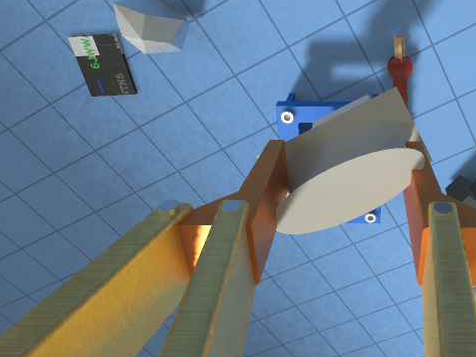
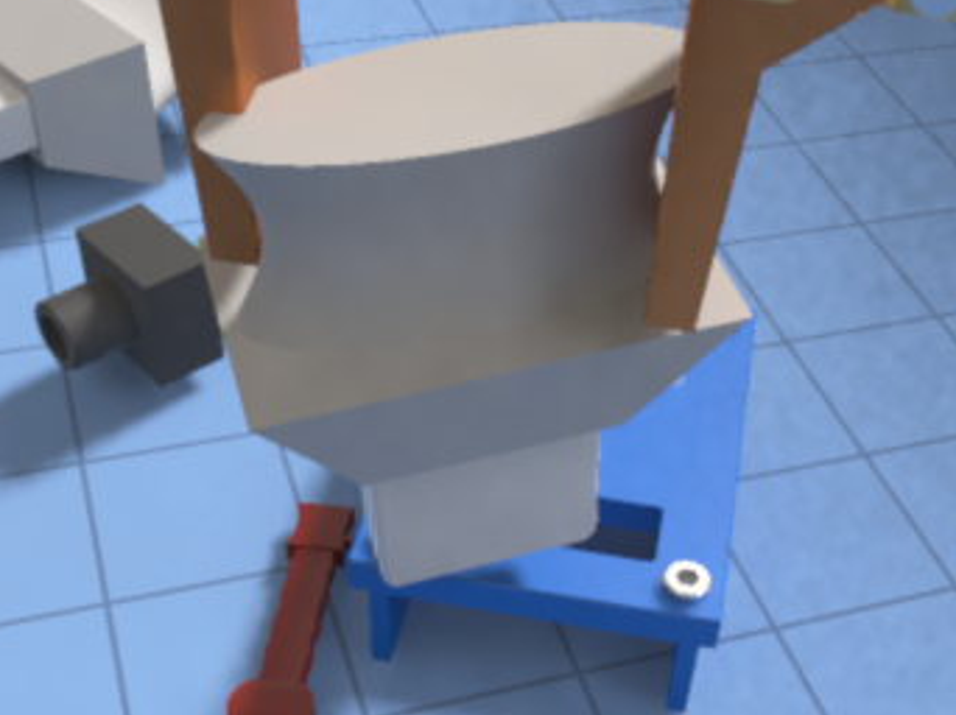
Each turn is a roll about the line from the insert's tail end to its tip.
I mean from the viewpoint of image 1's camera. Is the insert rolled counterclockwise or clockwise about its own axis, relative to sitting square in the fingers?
Counterclockwise
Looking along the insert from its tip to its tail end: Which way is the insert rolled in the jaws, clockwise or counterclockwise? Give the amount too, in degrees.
27.7° clockwise
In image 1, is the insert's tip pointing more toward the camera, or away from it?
Away
